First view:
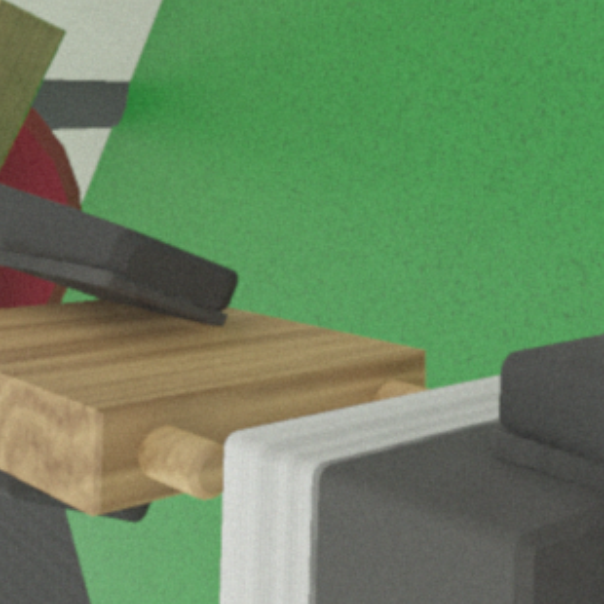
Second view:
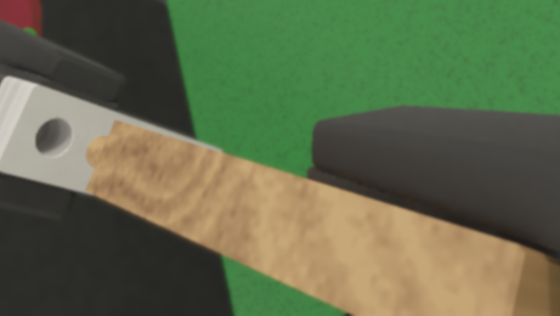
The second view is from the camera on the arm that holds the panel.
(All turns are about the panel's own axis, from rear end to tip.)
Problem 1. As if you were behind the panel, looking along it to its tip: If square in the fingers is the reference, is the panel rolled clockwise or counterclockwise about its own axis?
clockwise
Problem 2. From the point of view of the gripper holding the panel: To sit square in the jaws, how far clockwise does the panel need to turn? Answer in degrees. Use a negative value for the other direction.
-23
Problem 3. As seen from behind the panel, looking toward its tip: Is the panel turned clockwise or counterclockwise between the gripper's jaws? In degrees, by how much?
clockwise, 23 degrees
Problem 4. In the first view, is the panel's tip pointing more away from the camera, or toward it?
toward
